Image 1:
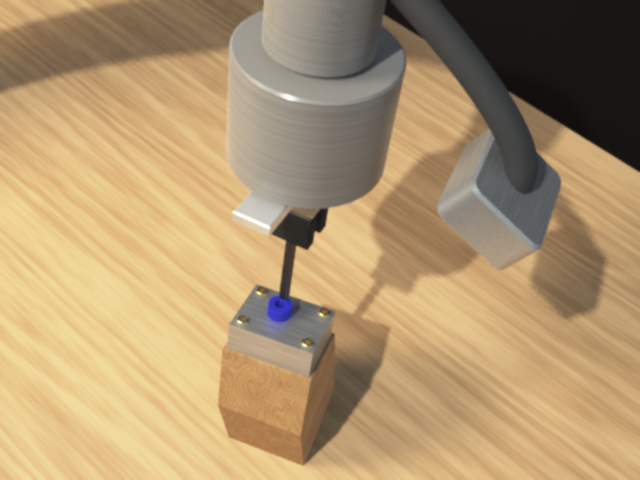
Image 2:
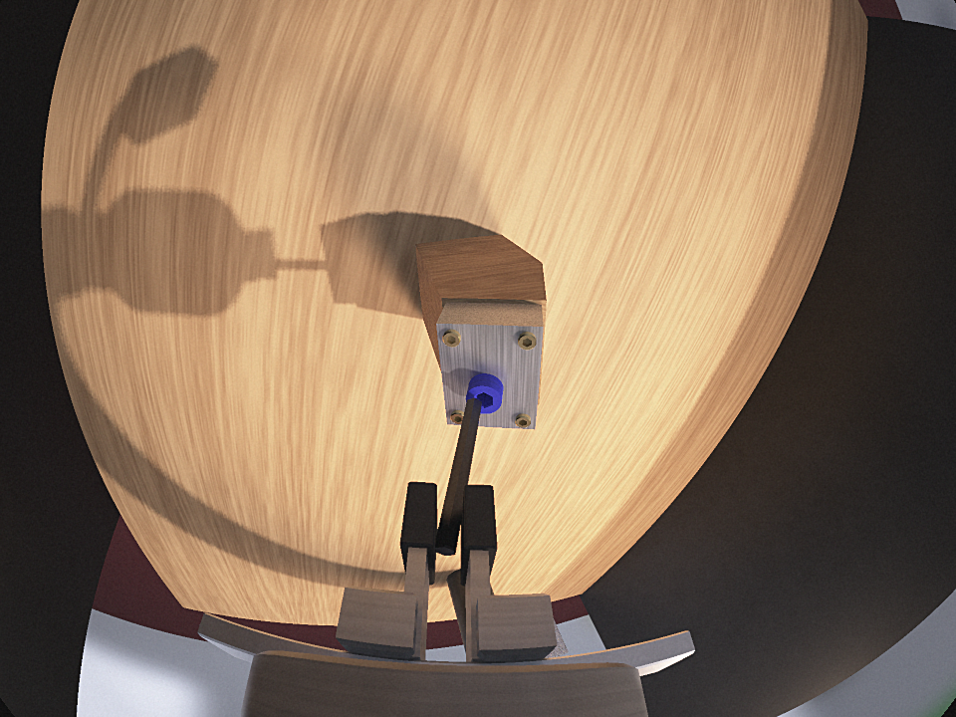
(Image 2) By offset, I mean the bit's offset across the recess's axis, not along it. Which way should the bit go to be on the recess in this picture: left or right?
right
